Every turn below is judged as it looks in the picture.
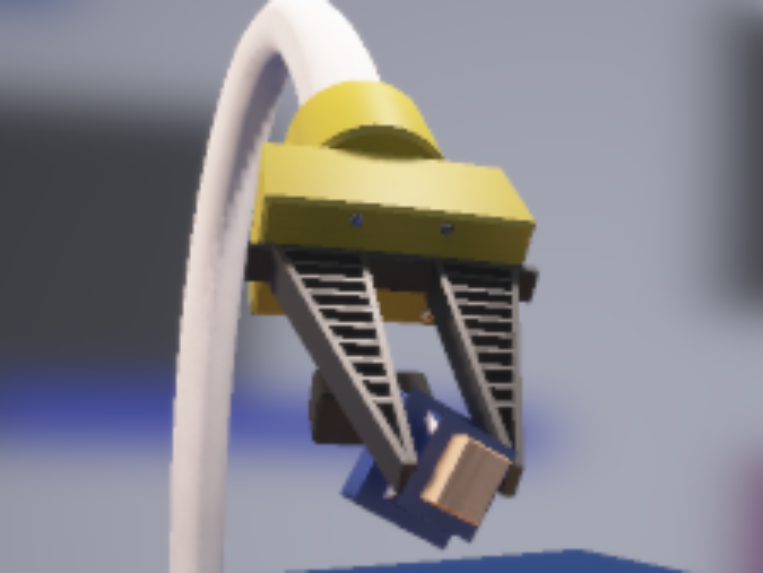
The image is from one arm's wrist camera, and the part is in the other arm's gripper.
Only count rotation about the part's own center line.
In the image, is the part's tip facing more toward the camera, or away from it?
Toward
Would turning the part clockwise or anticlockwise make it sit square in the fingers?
Anticlockwise
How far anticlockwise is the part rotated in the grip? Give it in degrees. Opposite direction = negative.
-27
